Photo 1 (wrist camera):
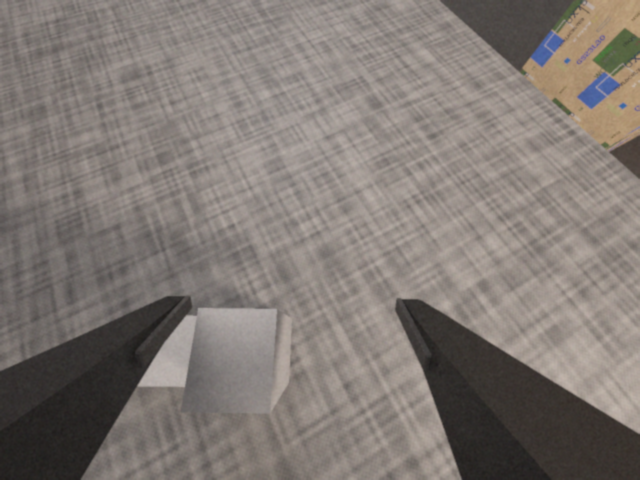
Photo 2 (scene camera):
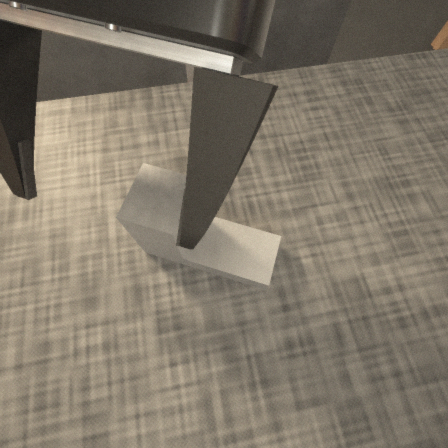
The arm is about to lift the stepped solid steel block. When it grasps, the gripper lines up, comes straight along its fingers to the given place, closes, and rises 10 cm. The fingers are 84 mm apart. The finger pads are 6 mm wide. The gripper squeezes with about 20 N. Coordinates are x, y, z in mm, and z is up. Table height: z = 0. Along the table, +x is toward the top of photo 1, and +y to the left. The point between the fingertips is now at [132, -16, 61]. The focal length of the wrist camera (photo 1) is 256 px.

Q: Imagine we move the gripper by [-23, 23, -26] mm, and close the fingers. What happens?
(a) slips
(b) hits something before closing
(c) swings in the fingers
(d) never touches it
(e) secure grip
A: e

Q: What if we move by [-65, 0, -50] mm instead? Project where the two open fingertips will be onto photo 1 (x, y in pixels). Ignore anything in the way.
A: [214, 444] and [380, 445]

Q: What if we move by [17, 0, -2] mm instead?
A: [201, 264] and [390, 266]
